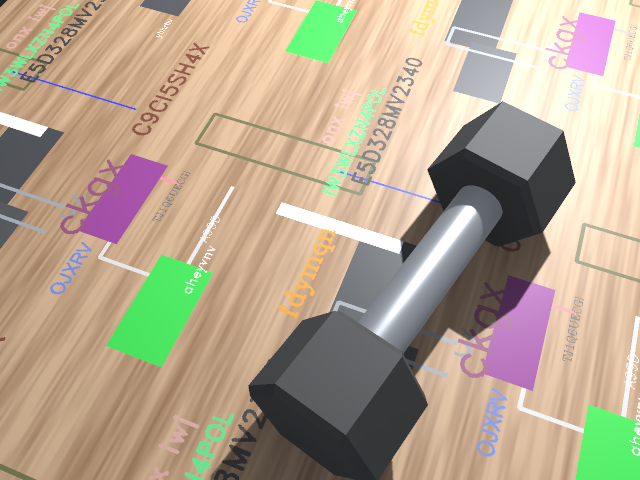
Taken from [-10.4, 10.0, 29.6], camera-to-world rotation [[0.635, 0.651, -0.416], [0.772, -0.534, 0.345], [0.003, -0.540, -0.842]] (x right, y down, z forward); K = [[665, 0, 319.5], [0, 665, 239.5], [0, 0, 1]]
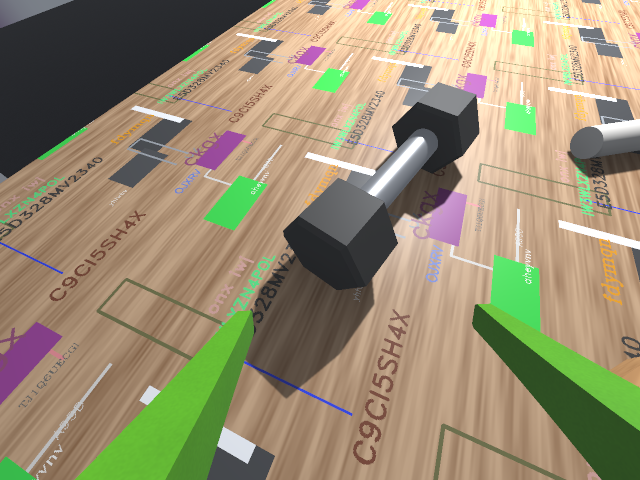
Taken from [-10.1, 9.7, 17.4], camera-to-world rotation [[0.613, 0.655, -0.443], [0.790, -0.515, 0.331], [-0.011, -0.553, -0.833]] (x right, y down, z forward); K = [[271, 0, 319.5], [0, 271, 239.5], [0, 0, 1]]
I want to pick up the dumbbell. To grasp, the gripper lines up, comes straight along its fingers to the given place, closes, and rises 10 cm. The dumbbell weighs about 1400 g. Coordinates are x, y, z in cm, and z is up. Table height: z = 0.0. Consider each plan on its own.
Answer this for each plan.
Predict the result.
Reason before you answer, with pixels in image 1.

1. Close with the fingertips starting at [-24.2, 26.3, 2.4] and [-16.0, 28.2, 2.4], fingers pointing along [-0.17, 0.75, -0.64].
Open fingertips: [392, 181] and [539, 268]
Their height above the table: 2.4 cm
Way in: clear.
The fingers overlap it by 3.0 cm from their tips.
Width at the pads: 2.4 cm
Once gripped, the pads press on it head-on.
Weight: about 1400 g
Center of mass: [427, 274]
That's more twist than the pads can resist.
Answer: It swings in the fingers, since they grip too far from its center of mass.

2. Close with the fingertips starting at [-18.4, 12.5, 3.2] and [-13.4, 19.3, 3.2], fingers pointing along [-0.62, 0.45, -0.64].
Open fingertips: [238, 435] and [448, 424]
Their height above the table: 3.2 cm
Way in: clear.
The fingers overlap it by 2.0 cm from their tips.
They meet a corner or a slope.
That's too steep for friction to hold.
Answer: It slips out of the fingers as they lift.
